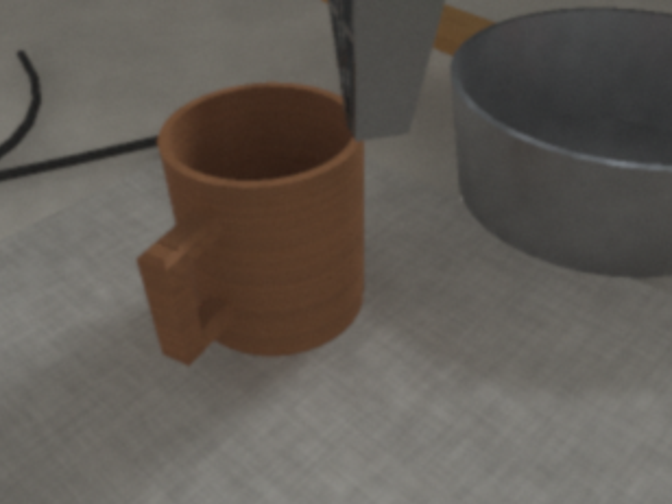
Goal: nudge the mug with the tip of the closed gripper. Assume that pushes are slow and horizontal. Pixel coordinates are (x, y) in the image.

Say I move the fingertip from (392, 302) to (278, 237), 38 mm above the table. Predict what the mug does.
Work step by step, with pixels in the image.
In the image, it goes mostly left.
The center of mass is at (263, 239). Projected to the push's height, it's at (262, 228).
The push's line passes through the center of mass.
Pushing left, through the center of mass, slides it with almost no turn.
Answer: It slides along with almost no turn.
